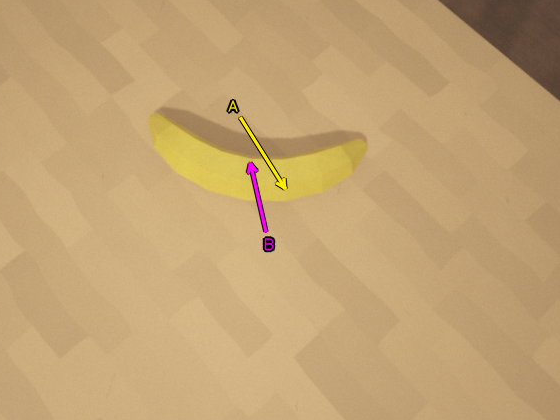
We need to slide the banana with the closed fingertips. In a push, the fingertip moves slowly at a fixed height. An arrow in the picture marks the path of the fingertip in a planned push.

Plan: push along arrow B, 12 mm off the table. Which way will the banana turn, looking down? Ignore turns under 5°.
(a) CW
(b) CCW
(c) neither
c
